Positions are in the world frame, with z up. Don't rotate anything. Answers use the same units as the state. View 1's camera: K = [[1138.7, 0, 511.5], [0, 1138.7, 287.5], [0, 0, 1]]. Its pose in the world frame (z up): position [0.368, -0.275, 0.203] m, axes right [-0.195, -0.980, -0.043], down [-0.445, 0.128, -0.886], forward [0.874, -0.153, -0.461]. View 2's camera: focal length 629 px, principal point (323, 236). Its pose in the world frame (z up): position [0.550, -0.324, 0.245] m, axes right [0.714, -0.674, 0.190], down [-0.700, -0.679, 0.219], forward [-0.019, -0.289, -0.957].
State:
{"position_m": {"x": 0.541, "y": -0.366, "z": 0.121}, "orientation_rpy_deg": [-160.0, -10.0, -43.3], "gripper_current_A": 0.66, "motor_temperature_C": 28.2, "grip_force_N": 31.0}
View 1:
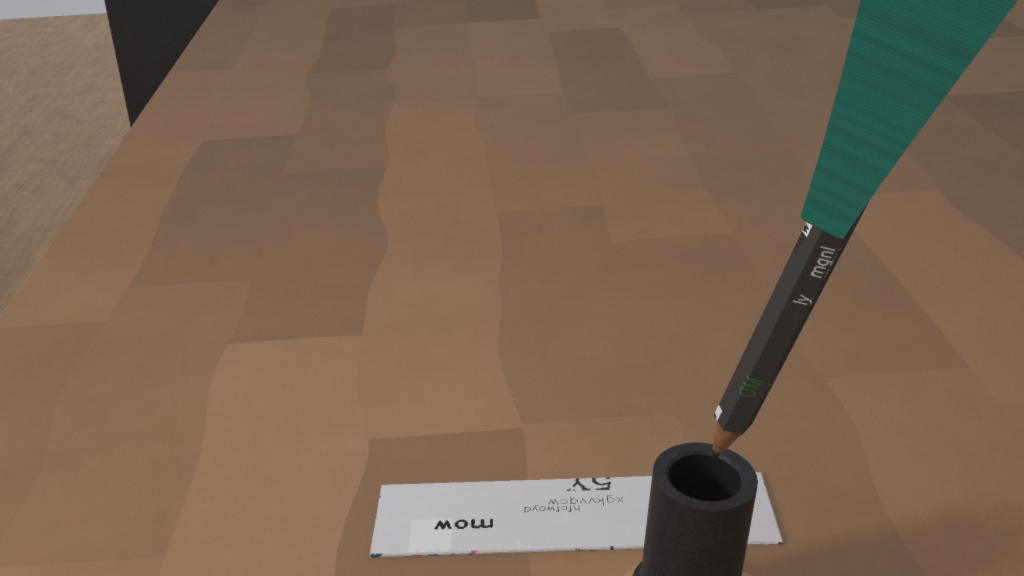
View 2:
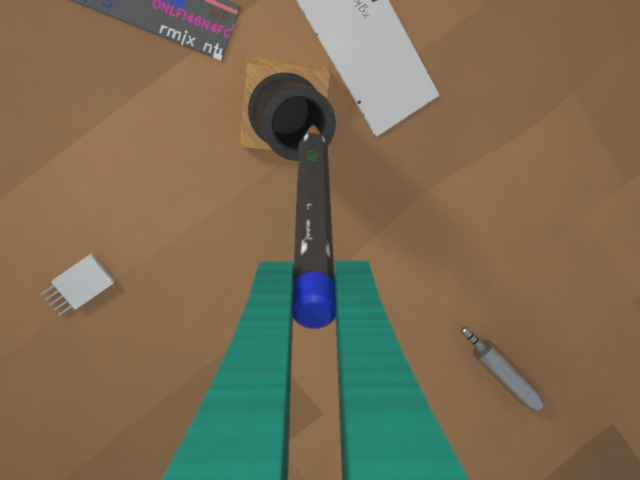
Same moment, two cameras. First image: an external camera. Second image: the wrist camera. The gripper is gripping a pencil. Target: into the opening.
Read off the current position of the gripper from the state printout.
{"x": 0.541, "y": -0.366, "z": 0.121}

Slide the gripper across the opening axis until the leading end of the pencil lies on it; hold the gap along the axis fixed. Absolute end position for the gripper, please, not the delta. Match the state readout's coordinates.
{"x": 0.538, "y": -0.363, "z": 0.121}
